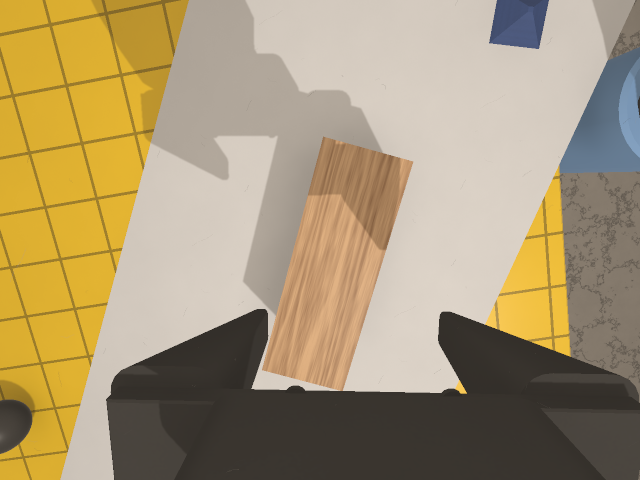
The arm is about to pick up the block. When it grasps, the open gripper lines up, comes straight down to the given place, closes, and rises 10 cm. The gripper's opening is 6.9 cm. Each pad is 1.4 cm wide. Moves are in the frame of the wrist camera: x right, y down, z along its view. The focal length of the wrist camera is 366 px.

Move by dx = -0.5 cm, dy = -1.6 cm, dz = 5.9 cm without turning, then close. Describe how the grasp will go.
It's held firmly, and lifts cleanly.
